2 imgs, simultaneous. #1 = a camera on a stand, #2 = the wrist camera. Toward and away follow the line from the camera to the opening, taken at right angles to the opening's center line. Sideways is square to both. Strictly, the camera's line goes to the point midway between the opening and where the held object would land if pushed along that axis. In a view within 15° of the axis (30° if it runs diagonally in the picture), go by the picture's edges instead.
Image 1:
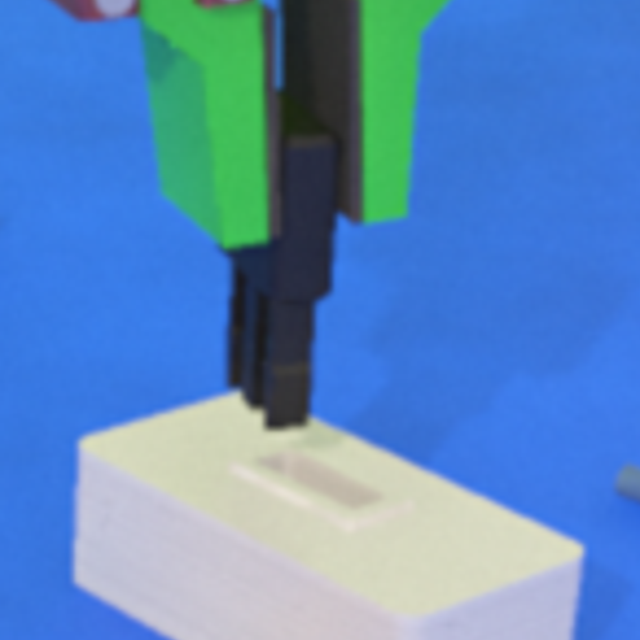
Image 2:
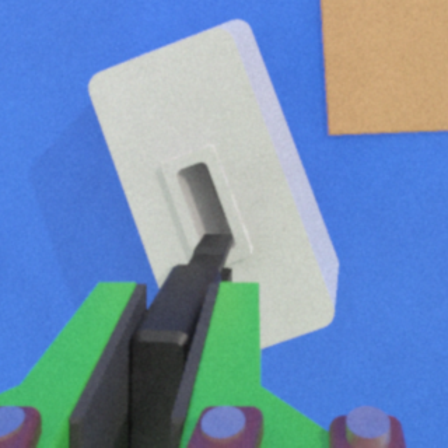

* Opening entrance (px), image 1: (320, 478)
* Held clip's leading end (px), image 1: (266, 405)
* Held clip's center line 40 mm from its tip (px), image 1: (281, 122)
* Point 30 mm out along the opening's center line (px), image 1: (339, 269)
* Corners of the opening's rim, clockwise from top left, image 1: (252, 461), (291, 448), (390, 497), (351, 510)
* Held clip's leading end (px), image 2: (218, 275)
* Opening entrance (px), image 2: (205, 209)
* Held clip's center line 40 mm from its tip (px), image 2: (160, 410)
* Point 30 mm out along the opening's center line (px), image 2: (161, 276)
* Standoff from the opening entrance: 0.7 cm
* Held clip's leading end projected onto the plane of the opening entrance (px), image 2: (225, 260)
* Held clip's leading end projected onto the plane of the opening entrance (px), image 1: (263, 451)

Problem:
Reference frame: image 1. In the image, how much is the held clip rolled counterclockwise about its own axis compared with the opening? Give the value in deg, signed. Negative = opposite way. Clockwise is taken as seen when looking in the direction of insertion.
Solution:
-21.2

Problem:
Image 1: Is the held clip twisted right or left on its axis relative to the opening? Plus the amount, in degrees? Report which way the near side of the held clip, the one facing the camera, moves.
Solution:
Left, 21.2°

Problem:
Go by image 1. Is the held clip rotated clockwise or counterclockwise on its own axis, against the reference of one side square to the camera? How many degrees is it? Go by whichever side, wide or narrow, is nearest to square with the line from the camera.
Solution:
Counterclockwise, 22.8°

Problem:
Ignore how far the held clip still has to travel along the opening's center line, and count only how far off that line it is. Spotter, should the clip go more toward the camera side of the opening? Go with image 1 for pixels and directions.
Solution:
Yes

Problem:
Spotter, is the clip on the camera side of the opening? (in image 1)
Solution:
No

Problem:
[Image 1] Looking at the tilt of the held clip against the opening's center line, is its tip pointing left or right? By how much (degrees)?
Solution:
Right, 1.1°

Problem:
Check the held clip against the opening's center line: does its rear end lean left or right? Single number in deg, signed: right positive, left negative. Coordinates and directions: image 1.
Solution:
-1.1

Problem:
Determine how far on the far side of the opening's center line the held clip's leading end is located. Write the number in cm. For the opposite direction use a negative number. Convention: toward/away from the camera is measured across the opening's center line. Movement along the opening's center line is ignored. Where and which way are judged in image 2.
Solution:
0.7

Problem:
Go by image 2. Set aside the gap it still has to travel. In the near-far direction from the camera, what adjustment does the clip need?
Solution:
Move it nearer the camera.

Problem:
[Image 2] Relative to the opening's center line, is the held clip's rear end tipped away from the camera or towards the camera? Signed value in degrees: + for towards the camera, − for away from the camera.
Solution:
1.0

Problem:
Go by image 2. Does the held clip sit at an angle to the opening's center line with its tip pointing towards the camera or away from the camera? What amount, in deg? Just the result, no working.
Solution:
Away, 1.0°
